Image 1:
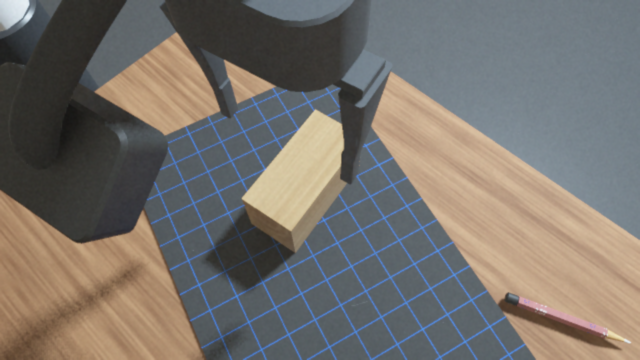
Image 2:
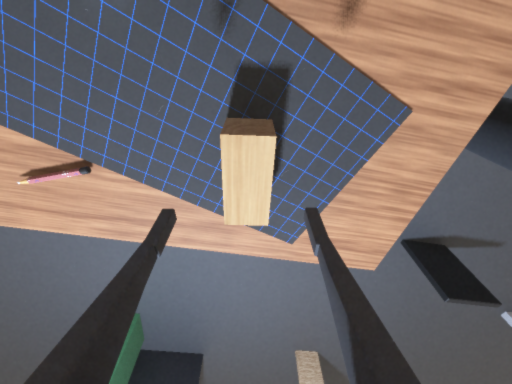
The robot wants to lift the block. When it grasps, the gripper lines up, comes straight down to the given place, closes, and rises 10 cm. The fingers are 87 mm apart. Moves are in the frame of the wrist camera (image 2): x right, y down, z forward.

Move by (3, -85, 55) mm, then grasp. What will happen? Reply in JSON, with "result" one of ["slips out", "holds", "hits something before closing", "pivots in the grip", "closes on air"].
{"result": "closes on air"}

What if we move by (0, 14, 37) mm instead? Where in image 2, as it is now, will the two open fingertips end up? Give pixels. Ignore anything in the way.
(191, 225) and (294, 225)

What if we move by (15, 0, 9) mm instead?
(201, 212) and (322, 211)

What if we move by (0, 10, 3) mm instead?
(177, 227) and (303, 227)
